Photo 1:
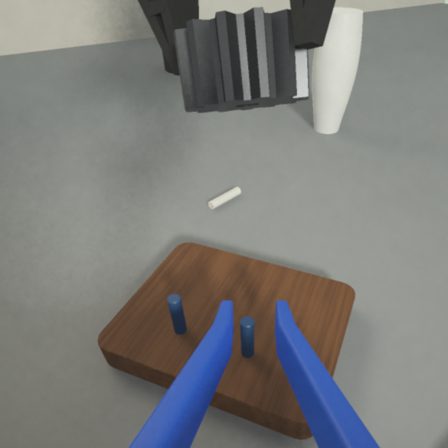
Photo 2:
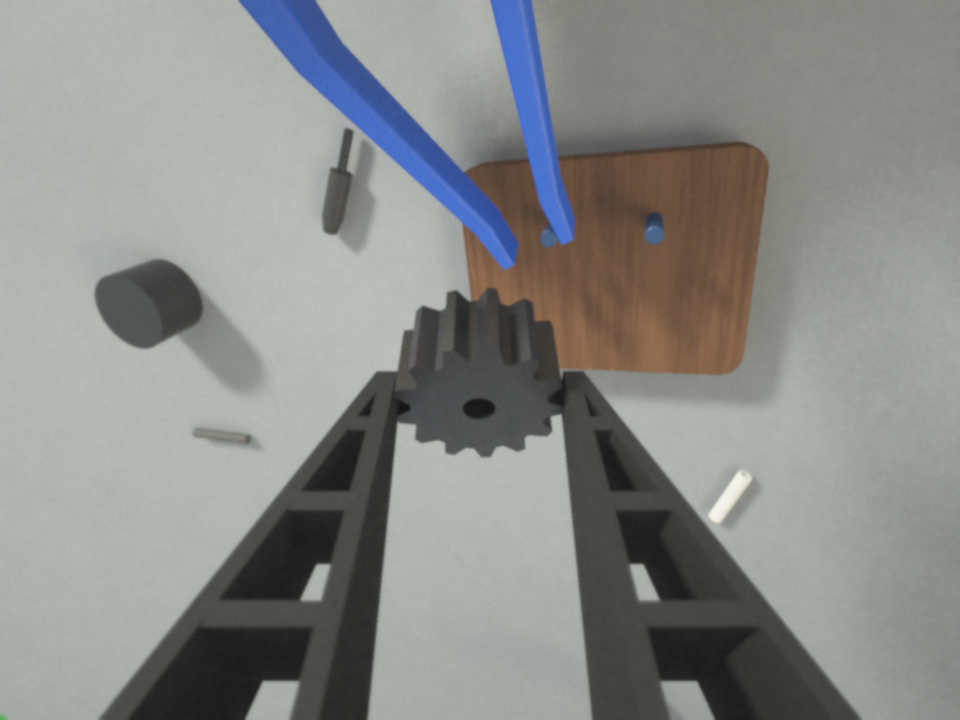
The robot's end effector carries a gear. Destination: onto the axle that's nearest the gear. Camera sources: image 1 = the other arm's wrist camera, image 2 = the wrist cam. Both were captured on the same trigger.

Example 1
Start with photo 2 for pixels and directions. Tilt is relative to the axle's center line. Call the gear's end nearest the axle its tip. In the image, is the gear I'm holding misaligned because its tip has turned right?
No

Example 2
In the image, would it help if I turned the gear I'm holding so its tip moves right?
Yes

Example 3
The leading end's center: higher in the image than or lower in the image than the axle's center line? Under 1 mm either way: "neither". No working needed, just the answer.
Lower

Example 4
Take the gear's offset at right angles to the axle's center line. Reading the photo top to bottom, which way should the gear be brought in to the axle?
Toward the top

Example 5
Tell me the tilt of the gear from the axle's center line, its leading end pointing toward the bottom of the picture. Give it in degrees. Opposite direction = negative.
-17

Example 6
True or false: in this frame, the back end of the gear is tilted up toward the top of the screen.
False
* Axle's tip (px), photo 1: x=247, y=321
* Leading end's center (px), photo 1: x=247, y=105
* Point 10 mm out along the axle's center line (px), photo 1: x=246, y=304
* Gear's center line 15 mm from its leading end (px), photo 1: x=240, y=35
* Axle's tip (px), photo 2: x=548, y=239
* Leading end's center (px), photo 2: x=479, y=348
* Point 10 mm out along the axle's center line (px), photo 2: x=543, y=247
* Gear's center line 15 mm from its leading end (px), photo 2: x=479, y=405
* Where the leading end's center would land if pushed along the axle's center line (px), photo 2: x=548, y=243
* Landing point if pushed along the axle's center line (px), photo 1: x=248, y=318

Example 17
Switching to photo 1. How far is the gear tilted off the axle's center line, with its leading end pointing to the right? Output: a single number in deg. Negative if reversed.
5

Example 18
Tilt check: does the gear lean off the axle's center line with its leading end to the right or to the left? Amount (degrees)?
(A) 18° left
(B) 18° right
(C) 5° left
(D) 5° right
D
